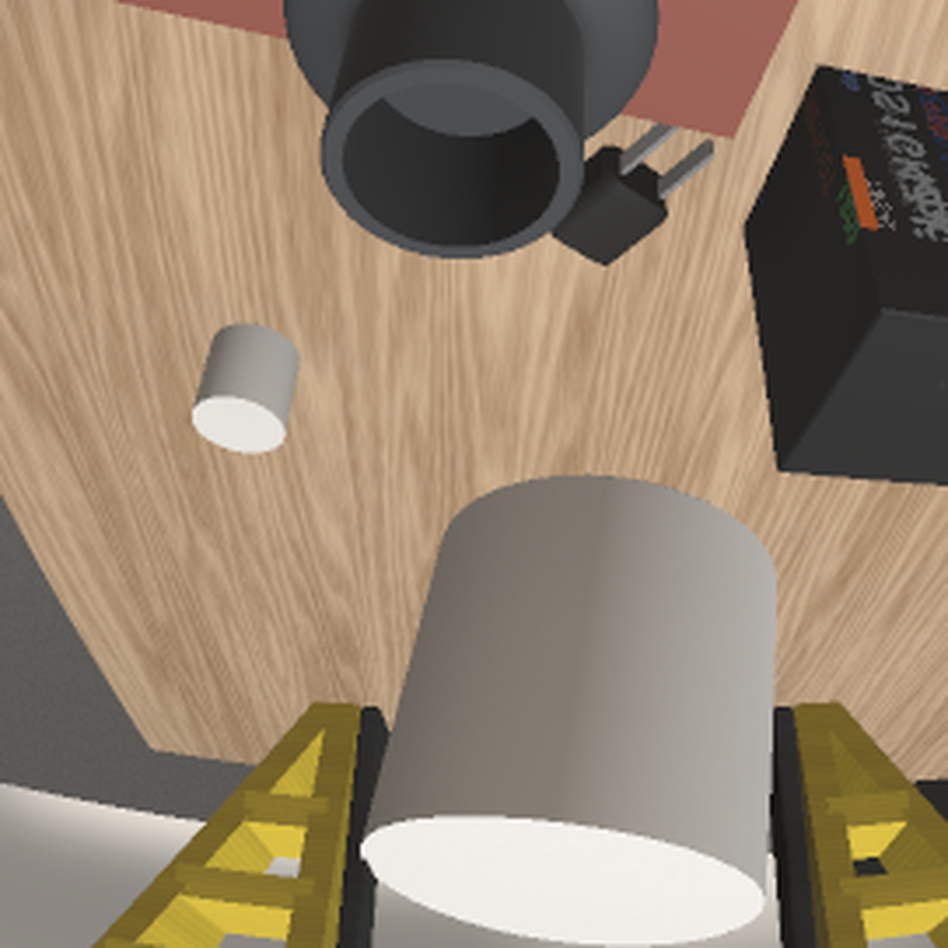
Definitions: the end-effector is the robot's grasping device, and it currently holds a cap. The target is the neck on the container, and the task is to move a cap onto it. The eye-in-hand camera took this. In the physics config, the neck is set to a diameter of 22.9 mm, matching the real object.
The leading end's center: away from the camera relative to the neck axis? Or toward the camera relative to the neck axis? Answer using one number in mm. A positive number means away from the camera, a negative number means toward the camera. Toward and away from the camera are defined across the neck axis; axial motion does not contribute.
22.3
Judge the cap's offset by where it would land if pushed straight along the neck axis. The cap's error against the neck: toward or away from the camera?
Away
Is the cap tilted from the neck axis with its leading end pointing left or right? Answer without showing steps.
Right
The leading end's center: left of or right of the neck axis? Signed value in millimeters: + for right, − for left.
14.6
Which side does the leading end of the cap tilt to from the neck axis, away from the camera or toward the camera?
Away
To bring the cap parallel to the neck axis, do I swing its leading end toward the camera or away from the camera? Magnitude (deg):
Toward, 5°
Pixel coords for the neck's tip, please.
(450, 170)
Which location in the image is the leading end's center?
(607, 577)
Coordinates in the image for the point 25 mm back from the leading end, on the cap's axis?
(567, 847)
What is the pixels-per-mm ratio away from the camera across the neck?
8.7
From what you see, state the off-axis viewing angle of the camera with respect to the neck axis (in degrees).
42°
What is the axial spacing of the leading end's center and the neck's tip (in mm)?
26.0 mm
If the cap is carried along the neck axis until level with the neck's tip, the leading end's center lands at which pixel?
(603, 344)
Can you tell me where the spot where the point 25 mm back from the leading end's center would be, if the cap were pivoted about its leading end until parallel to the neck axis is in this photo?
(611, 859)
